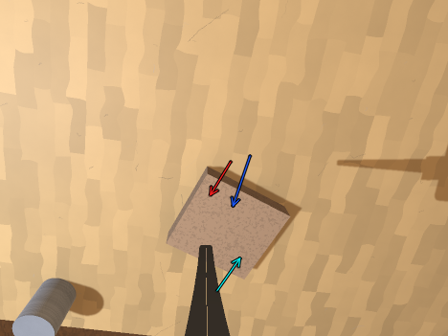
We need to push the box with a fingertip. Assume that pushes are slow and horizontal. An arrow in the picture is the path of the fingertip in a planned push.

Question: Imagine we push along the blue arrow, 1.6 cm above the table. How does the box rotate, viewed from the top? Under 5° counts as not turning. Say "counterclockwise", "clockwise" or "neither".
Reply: neither

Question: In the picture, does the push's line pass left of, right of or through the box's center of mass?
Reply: Through it

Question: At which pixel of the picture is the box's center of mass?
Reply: (226, 224)

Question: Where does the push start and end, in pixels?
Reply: From (250, 155) to (233, 205)
